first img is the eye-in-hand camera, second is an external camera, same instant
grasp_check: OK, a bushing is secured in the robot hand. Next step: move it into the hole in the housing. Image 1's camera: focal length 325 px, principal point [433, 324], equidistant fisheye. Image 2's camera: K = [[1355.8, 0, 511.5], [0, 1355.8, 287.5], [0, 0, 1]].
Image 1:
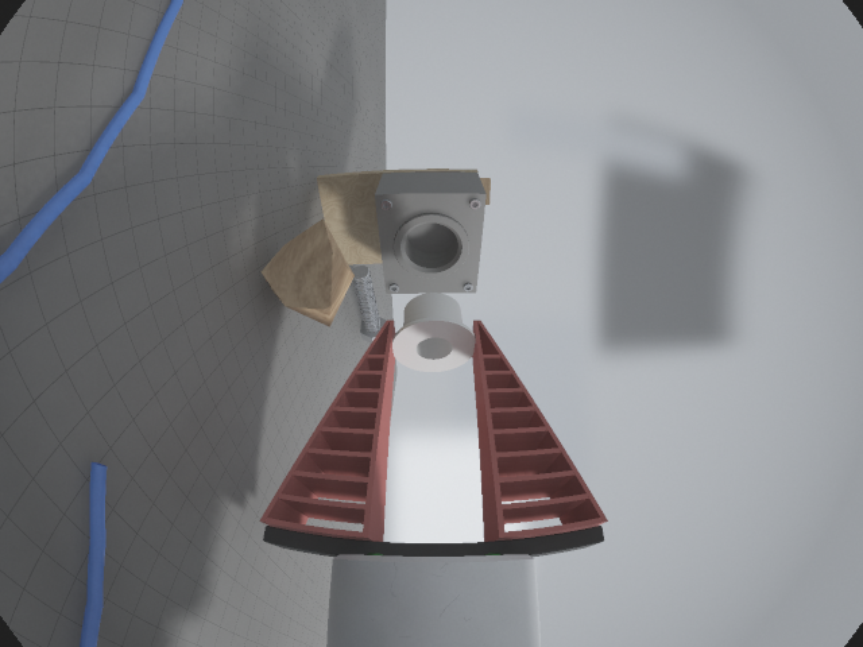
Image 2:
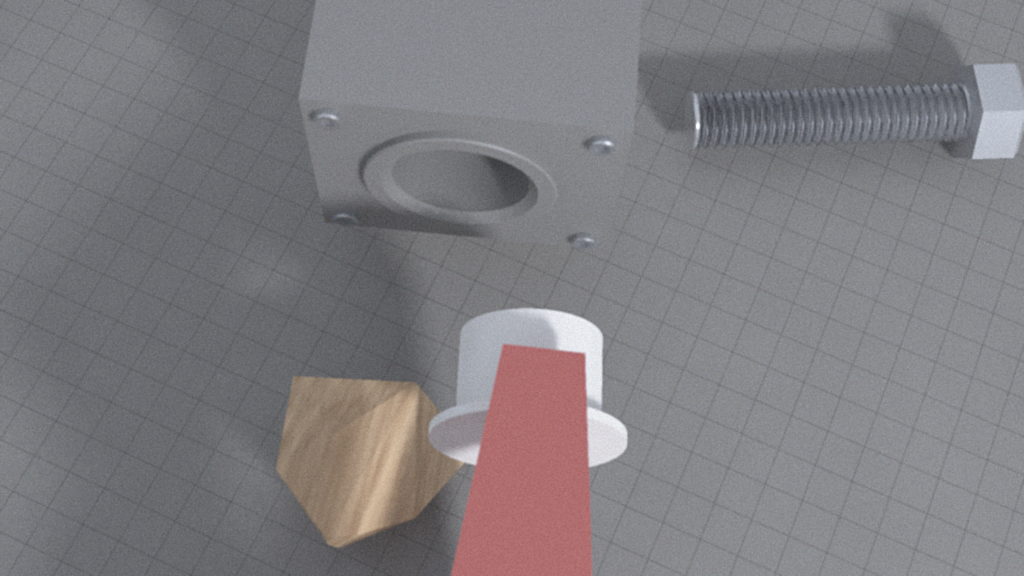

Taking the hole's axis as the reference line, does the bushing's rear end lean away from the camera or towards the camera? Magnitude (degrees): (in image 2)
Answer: 2 degrees towards

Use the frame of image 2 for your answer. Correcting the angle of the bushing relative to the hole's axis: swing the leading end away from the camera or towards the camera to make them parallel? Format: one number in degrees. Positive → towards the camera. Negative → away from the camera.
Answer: 2

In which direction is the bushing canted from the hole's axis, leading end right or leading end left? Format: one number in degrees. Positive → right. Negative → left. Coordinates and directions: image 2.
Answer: -3

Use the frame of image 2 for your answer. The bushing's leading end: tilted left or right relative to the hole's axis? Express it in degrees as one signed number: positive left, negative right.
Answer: 3

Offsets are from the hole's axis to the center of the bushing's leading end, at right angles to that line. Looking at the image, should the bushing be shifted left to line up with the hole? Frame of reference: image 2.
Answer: Yes

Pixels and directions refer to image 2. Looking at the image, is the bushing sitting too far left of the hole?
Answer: No
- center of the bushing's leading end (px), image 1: [432, 313]
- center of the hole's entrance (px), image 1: [431, 248]
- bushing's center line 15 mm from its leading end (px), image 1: [433, 336]
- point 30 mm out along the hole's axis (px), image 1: [431, 282]
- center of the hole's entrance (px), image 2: [459, 188]
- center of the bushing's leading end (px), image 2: [531, 337]
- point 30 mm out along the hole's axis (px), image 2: [444, 318]
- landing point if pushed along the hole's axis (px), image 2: [544, 196]
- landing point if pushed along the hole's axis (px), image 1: [431, 274]

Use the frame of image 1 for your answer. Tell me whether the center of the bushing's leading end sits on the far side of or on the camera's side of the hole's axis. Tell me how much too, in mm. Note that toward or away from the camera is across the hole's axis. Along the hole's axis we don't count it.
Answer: 18.1 mm to the far side

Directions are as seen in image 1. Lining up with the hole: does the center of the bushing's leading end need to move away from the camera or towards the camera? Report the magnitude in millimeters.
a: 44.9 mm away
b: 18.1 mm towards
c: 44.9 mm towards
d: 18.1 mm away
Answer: b
